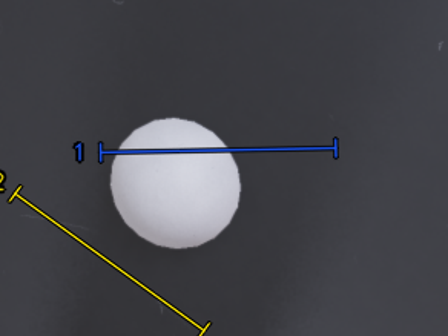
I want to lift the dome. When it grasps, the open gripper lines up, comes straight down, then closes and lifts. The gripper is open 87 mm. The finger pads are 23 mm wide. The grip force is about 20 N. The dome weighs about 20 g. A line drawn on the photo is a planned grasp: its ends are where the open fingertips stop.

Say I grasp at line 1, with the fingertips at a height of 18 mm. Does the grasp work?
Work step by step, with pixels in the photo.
Open fingertips: (100, 152) and (335, 148)
Way in: clear.
The fingers overlap it by 7 mm from their tips.
They meet a corner or a slope.
That's too steep for friction to hold.
Answer: No.
